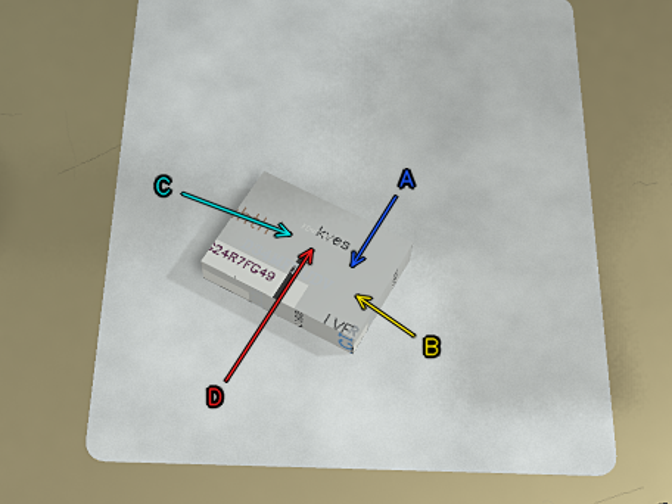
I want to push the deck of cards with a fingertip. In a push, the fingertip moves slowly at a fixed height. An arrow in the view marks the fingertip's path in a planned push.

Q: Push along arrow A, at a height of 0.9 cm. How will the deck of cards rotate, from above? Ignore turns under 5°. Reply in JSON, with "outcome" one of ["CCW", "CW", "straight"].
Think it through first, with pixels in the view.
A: The push goes from (395, 196) to (352, 265).
In the view, it goes mostly down.
The center of mass is at (307, 260).
The push's line passes right of the center of mass.
Pushing down, right of the center of mass, turns it clockwise.
Answer: {"outcome": "CW"}
